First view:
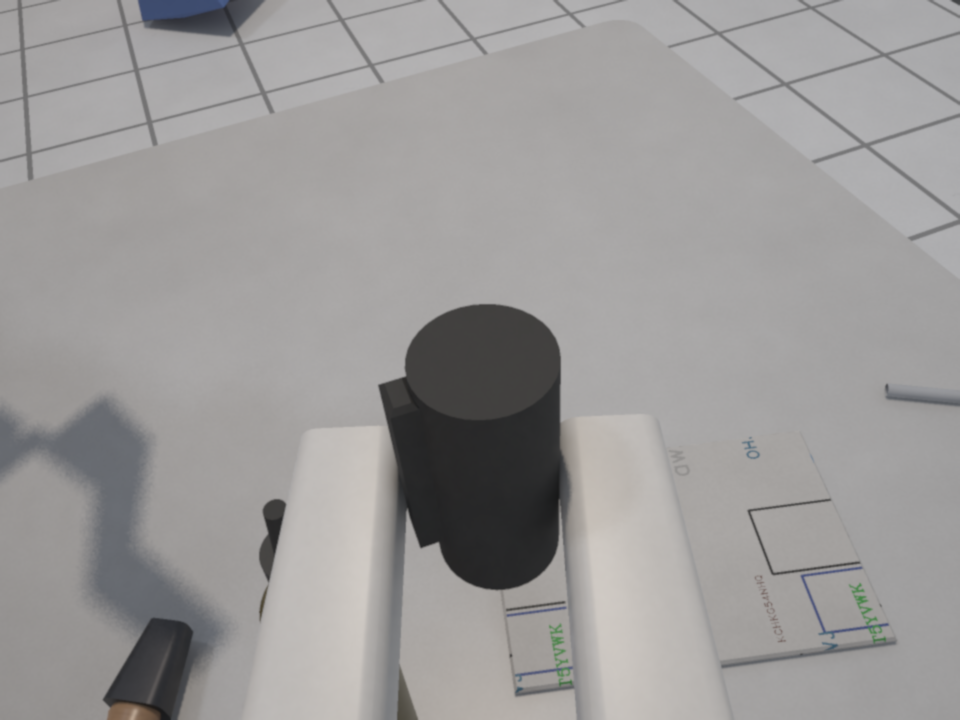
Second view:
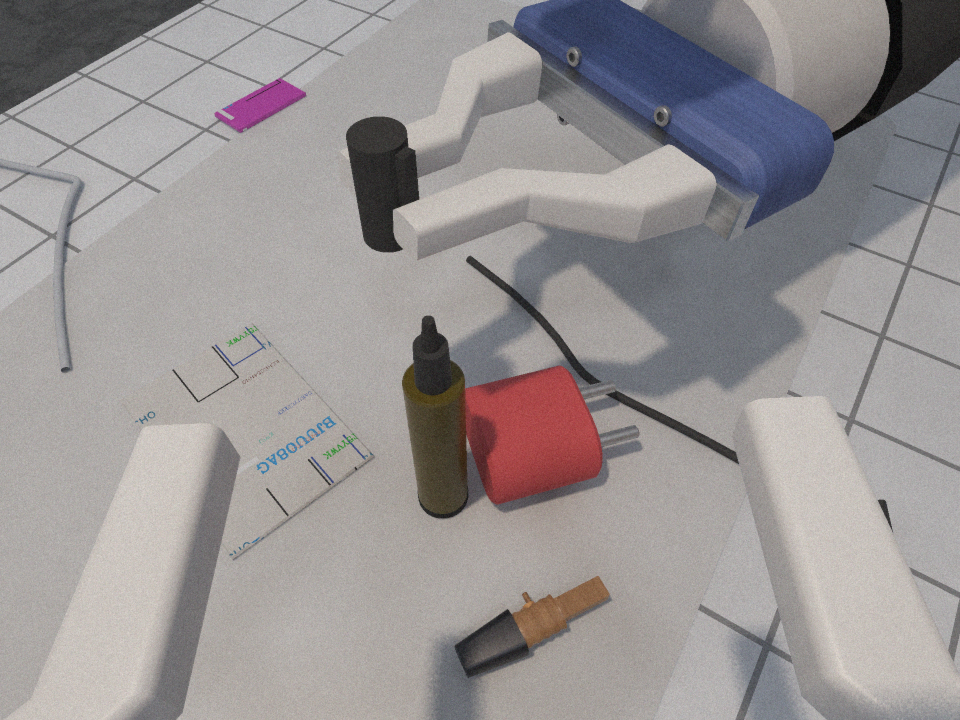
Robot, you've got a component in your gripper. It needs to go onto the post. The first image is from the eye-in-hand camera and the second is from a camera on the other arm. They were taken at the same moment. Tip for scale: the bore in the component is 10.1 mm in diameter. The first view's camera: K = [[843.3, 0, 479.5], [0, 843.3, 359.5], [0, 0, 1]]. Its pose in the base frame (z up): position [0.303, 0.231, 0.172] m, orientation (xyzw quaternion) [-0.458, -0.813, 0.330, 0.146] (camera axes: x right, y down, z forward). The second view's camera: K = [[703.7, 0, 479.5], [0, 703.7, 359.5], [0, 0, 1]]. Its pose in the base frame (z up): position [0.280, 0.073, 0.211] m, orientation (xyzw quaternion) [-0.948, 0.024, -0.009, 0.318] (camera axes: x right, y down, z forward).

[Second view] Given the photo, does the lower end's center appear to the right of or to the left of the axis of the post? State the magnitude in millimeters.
left, 7 mm

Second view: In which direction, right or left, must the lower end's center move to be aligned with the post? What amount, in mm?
right, 7 mm

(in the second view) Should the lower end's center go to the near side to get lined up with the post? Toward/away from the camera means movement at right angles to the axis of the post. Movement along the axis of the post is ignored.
yes

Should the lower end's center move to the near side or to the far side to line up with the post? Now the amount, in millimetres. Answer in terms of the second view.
near side, 26 mm
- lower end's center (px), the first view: [498, 536]
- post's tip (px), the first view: [274, 509]
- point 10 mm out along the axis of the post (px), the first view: [252, 459]
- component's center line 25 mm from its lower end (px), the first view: [485, 387]
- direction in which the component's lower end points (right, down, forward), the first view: [0.06, 0.67, 0.74]
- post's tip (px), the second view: [428, 320]
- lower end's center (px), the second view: [390, 234]
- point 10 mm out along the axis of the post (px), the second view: [425, 289]
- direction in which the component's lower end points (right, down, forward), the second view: [0.00, 0.60, 0.80]
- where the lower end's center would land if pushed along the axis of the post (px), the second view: [391, 243]
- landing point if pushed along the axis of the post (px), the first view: [500, 548]

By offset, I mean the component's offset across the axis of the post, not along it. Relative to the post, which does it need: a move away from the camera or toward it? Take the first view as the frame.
away

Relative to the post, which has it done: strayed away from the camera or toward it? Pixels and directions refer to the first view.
toward
